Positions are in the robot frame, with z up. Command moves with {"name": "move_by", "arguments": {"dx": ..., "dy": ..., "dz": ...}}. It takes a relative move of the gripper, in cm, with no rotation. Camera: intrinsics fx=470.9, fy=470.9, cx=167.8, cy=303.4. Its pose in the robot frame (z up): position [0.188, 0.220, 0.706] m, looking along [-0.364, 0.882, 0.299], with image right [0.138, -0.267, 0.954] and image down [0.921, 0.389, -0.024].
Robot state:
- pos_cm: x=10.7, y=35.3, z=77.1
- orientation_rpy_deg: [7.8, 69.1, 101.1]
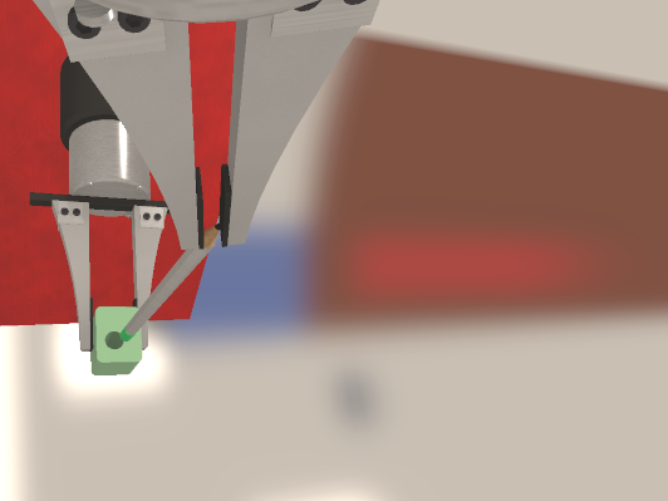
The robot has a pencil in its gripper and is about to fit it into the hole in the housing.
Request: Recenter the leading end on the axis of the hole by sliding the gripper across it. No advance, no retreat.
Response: {"name": "move_by", "arguments": {"dx": -0.2, "dy": 0.0, "dz": -0.4}}
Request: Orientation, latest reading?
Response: [7.8, 69.1, 101.1]
